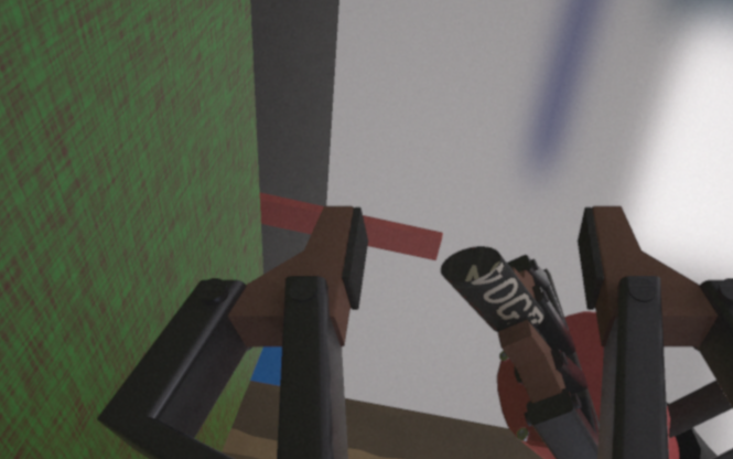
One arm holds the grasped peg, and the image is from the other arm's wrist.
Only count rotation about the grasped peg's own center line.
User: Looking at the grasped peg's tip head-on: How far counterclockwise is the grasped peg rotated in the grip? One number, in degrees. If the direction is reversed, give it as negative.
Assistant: -18.2
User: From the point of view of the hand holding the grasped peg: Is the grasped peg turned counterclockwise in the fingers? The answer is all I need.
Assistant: yes
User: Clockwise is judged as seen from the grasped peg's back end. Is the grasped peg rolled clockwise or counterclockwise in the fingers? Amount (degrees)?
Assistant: counterclockwise, 18.2°
